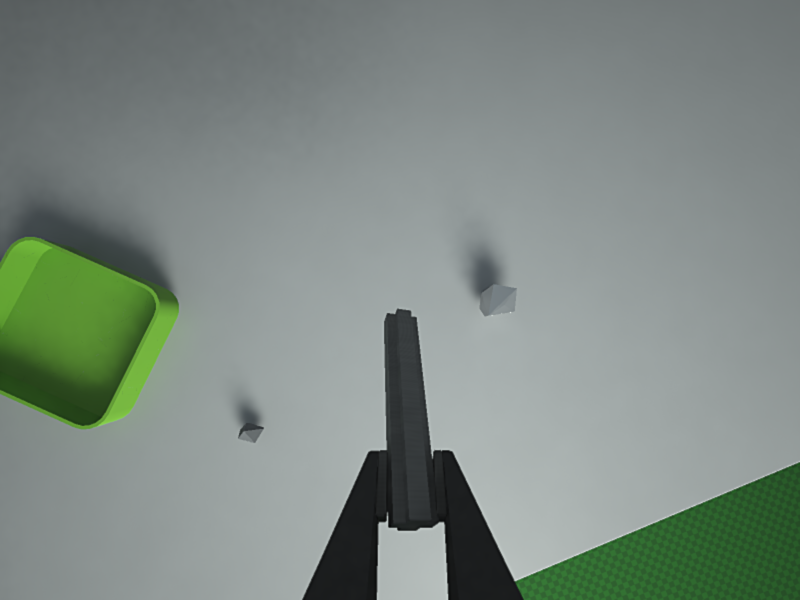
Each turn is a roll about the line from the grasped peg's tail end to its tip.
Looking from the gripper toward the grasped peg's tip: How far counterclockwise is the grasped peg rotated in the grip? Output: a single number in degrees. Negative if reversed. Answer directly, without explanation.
-16.3
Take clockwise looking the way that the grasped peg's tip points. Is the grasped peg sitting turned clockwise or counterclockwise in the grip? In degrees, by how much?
Clockwise, 16.3°
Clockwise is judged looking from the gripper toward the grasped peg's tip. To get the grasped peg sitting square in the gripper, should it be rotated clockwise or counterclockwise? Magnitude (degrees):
Counterclockwise, 16.3°
